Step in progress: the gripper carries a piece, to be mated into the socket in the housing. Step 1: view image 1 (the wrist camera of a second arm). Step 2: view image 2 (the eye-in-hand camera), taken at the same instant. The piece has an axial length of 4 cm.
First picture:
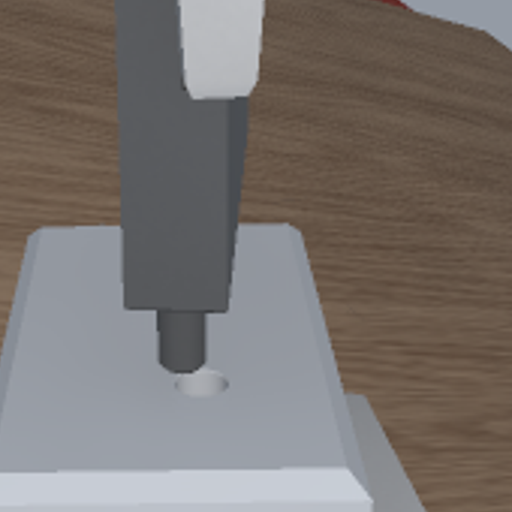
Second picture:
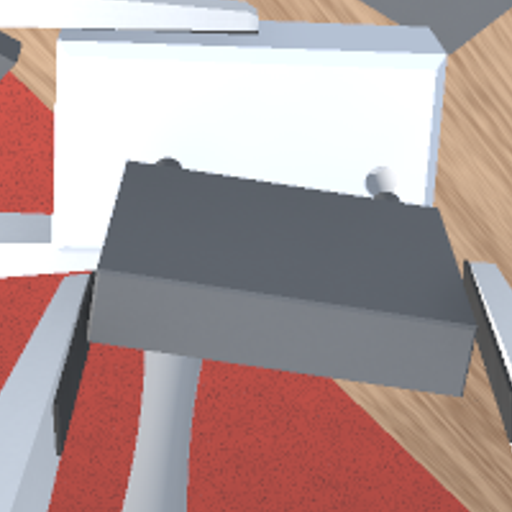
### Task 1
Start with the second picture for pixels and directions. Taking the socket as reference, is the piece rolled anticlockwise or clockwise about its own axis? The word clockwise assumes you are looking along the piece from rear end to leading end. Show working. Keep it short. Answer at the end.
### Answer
Across its leading end, its midline runs from (153, 168) to (399, 206)
Matched to the socket, that would run from (152, 180) to (401, 194)
So it's rolled about 6° clockwise
Answer: Clockwise
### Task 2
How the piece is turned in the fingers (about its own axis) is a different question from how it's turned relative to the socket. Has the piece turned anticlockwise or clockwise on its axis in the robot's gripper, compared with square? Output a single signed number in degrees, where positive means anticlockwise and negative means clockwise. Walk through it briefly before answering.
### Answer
Across its leading end, its midline runs from (153, 168) to (399, 206)
Square in the fingers, that would run from (152, 191) to (402, 183)
So it's rolled about 11° clockwise
Answer: -11
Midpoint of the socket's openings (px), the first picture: (196, 307)
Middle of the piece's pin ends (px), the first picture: (195, 282)
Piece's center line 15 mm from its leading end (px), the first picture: (194, 152)
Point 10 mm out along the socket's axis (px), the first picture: (195, 219)
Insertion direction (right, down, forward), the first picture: [0.02, 0.97, 0.24]
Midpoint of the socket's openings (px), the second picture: (274, 179)
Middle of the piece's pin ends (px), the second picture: (277, 187)
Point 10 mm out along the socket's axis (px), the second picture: (279, 208)
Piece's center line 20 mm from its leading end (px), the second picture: (279, 251)
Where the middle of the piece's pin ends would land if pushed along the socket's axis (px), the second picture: (275, 179)
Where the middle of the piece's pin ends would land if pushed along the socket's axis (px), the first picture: (196, 306)
